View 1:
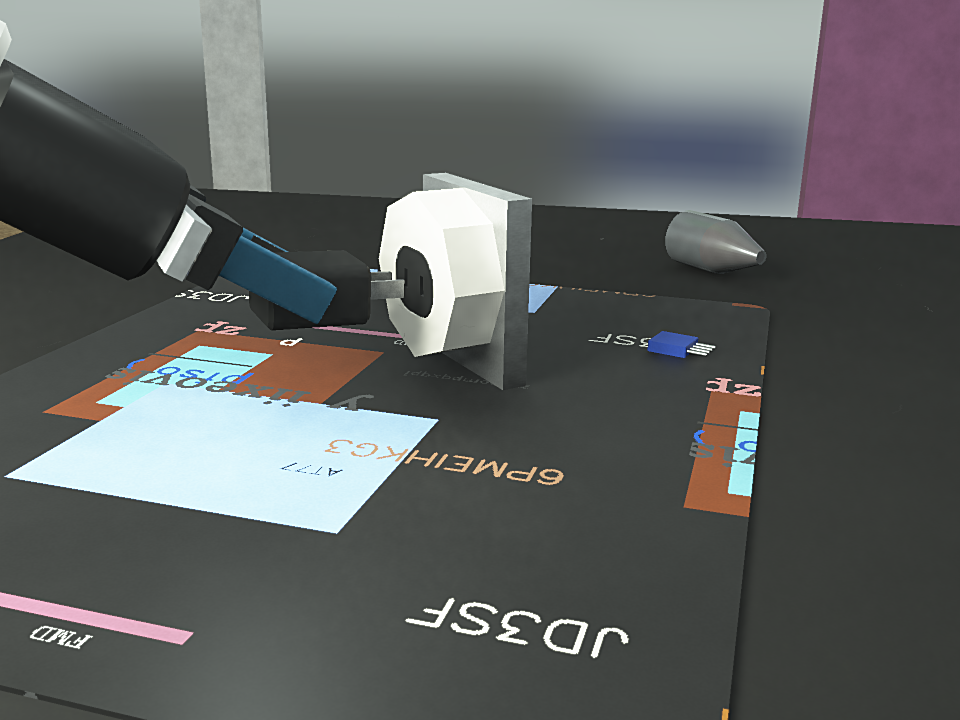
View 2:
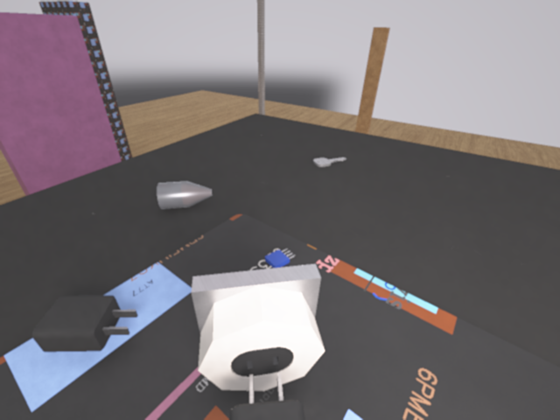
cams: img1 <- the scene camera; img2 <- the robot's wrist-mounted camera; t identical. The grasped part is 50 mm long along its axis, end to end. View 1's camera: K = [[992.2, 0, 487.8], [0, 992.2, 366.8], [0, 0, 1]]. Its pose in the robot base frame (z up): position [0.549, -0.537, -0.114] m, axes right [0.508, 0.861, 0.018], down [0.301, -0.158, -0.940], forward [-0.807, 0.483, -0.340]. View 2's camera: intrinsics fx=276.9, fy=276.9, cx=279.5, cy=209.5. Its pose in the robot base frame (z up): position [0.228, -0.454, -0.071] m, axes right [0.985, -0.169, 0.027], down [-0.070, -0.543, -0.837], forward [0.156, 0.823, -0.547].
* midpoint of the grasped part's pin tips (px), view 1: (397,284)
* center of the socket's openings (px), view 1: (413,281)
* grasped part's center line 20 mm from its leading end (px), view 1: (344,286)
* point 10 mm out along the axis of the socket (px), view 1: (388,285)
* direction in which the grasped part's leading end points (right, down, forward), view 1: [0.90, -0.08, 0.44]
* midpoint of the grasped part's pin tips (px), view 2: (265,376)
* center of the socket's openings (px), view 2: (262,362)
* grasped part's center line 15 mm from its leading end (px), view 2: (266,413)
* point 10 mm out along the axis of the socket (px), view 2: (265,384)
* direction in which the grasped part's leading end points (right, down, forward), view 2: [-0.09, -0.50, 0.86]
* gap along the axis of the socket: 7 mm
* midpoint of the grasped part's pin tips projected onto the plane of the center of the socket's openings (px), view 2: (263,362)
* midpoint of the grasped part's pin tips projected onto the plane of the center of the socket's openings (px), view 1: (414,282)

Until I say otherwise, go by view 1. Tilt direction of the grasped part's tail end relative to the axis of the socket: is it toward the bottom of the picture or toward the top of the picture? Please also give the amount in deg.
up, 4 degrees

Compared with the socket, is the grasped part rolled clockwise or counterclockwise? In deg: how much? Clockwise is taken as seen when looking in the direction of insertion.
0 degrees
